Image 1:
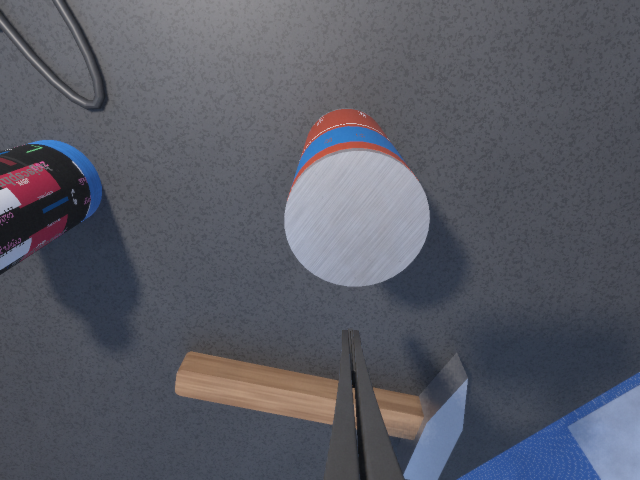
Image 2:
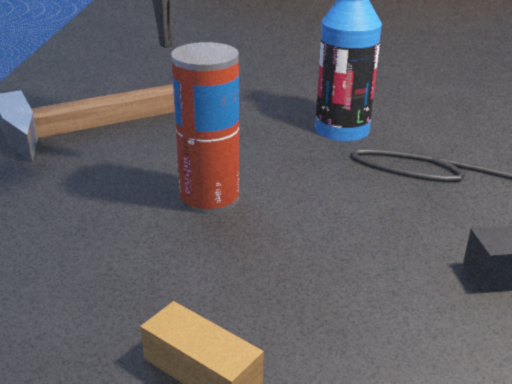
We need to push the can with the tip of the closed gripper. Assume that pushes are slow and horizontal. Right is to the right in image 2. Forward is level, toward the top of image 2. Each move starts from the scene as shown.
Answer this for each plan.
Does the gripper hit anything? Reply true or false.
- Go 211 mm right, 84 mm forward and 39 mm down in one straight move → true
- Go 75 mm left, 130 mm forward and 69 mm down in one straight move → false
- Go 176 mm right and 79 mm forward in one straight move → true
